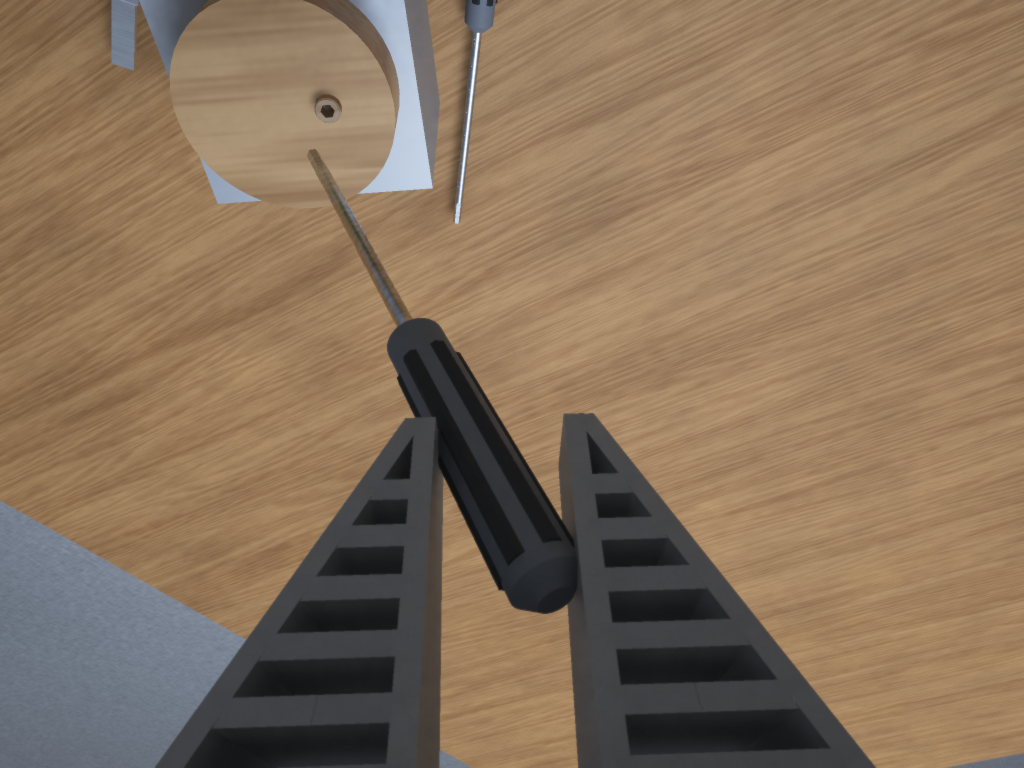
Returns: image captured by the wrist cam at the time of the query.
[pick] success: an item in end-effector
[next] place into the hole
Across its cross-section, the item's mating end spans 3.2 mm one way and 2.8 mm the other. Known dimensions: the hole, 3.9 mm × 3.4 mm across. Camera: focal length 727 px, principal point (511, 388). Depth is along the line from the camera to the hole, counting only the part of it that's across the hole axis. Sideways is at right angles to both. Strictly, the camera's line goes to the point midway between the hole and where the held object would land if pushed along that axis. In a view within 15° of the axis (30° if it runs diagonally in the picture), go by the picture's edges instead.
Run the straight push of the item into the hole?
No. Tilt the item's back end 18 deg left and 12 deg farther from the camera, pivoting on its tip. Twist it 3 deg counterclockwise, as seen from its back end. Then guide it straight in.
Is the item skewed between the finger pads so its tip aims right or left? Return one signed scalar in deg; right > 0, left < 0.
-22
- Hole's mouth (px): (327, 111)
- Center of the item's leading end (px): (313, 154)
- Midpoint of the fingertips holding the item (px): (500, 442)
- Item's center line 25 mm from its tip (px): (336, 198)
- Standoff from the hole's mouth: 25.2 mm
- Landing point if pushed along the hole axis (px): (327, 111)
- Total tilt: 22 deg
